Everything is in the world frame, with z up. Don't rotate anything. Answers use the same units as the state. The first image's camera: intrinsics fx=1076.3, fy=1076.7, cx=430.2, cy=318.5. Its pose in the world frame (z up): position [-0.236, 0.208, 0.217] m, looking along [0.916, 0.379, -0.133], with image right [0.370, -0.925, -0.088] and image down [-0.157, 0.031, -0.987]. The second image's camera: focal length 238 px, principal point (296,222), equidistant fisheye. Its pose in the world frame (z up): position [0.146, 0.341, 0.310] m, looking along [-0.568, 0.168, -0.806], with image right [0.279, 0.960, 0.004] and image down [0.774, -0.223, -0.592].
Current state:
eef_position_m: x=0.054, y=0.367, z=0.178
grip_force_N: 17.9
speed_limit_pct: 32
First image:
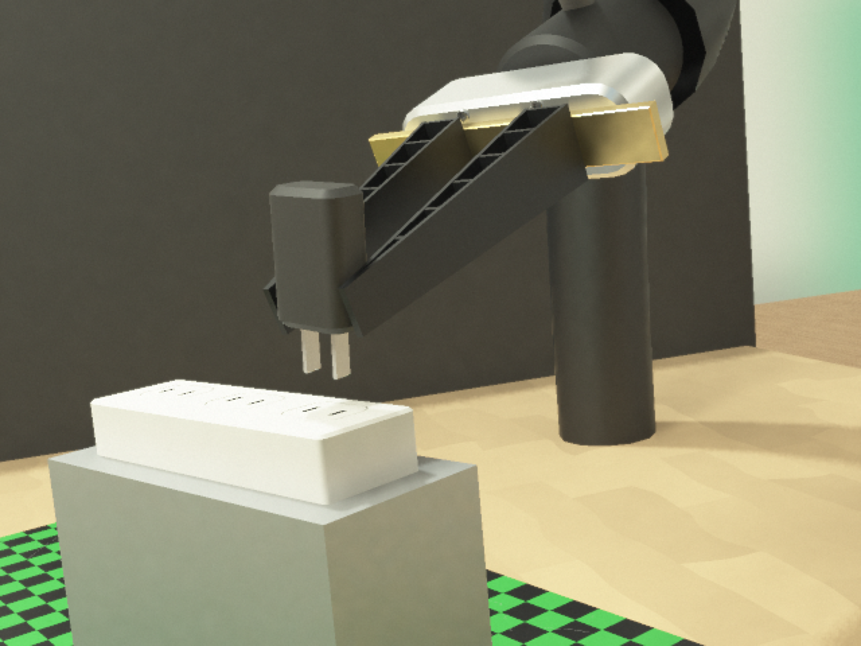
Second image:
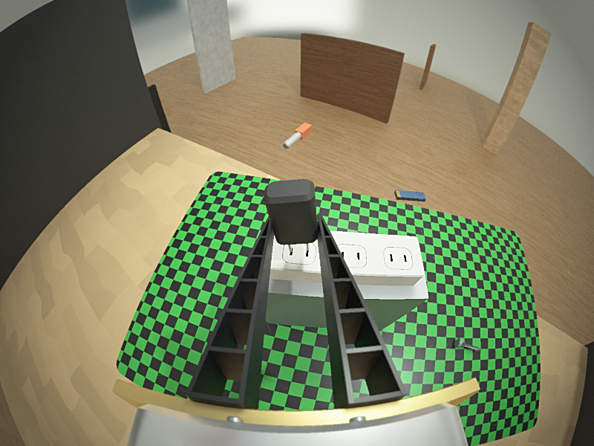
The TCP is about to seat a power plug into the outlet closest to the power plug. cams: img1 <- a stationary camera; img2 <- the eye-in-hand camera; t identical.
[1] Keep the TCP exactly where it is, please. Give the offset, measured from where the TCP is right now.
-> x=0.000, y=0.000, z=0.000

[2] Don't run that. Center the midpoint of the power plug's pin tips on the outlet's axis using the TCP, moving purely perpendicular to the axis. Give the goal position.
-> x=0.051, y=0.368, z=0.178
